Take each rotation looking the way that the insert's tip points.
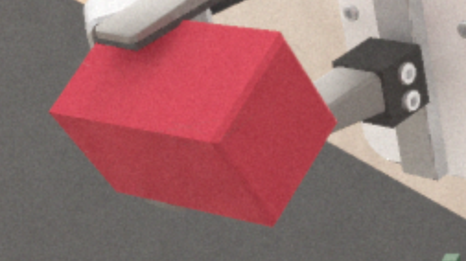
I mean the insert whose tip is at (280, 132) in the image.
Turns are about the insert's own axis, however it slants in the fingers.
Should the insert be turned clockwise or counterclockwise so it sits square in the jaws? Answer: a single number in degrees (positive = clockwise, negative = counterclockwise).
-24
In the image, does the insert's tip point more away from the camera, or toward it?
toward
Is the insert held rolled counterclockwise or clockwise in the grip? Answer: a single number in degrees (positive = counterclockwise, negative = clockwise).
-24
